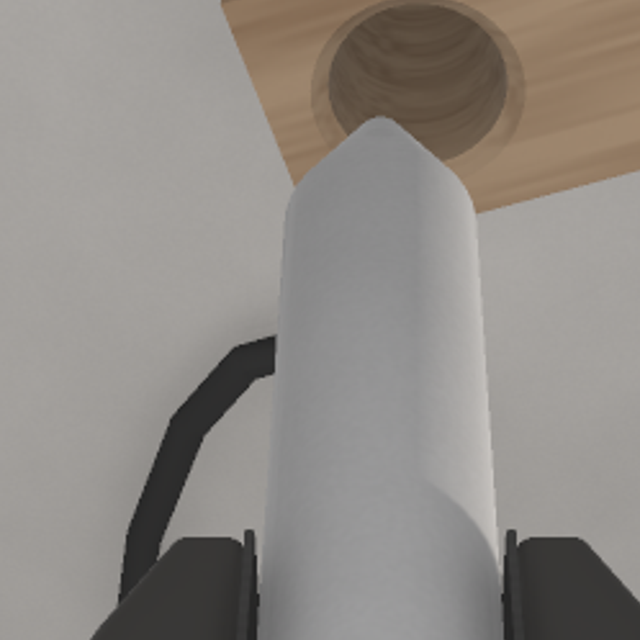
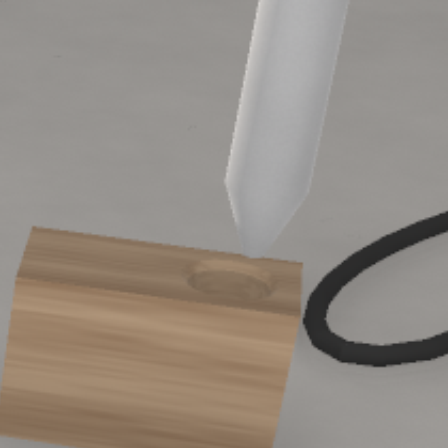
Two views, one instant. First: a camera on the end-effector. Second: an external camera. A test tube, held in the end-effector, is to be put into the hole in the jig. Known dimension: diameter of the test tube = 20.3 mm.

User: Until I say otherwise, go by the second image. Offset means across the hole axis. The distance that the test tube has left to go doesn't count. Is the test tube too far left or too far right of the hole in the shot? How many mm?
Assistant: Right, 4.4 mm
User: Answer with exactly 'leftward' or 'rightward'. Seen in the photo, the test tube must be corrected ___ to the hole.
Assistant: leftward
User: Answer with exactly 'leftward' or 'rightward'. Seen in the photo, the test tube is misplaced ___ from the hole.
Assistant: rightward
